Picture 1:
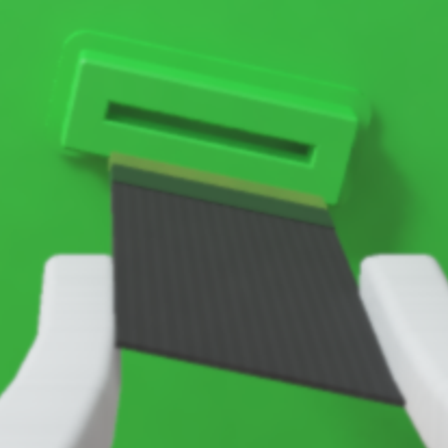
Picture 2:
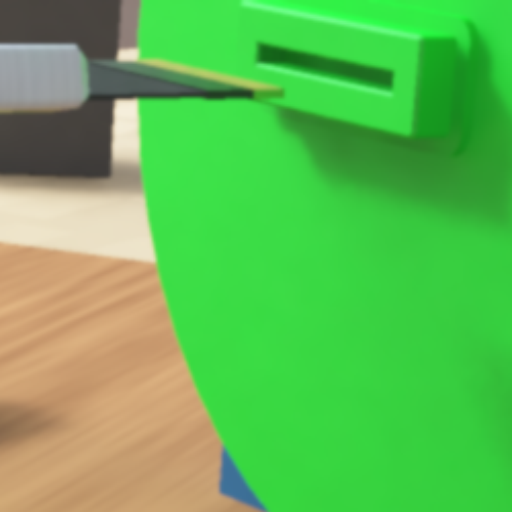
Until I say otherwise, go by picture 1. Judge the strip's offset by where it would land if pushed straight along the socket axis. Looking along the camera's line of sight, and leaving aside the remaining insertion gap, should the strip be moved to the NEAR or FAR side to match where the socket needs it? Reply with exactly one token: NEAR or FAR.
NEAR
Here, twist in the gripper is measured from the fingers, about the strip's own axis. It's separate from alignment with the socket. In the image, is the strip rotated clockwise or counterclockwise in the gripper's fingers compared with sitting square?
clockwise
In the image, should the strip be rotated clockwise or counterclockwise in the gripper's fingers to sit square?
counterclockwise
